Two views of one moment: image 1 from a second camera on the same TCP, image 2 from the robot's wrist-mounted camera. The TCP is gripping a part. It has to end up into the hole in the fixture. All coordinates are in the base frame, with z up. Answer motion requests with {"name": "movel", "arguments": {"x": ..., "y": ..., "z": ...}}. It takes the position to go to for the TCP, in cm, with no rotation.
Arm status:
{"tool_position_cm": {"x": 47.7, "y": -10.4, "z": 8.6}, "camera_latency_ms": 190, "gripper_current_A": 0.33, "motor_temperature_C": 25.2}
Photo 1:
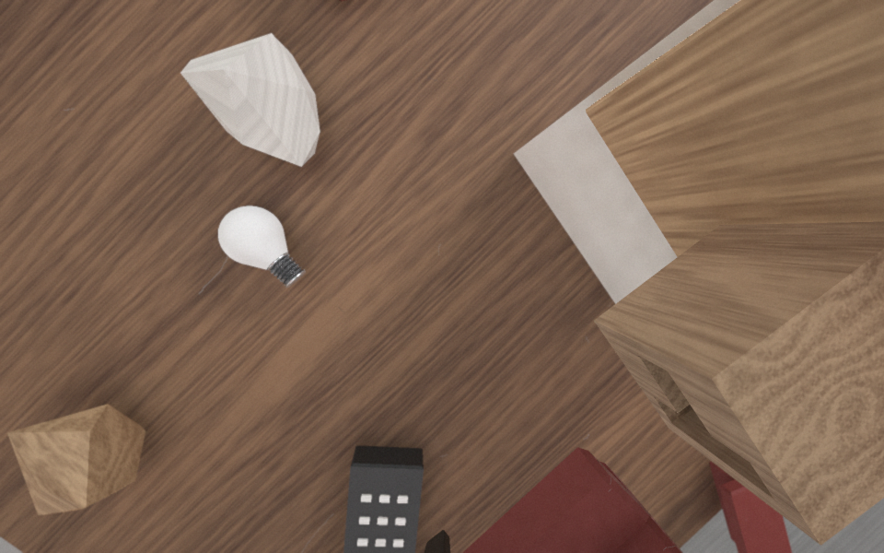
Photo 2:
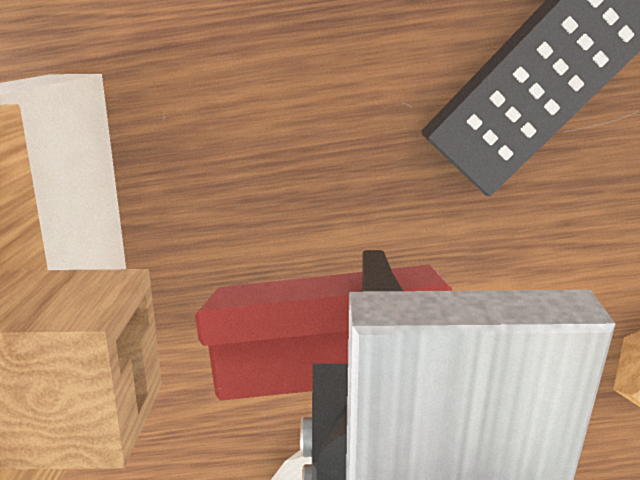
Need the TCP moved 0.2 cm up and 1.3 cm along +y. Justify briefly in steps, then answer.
Now at {"x": 47.7, "y": -10.4, "z": 8.6}
Move by {"x": 0.0, "y": 1.3, "z": 0.2}
x: 47.7 + 0.0 = 47.7
y: -10.4 + 1.3 = -9.1
z: 8.6 + 0.2 = 8.8
So: {"name": "movel", "arguments": {"x": 47.7, "y": -9.1, "z": 8.8}}
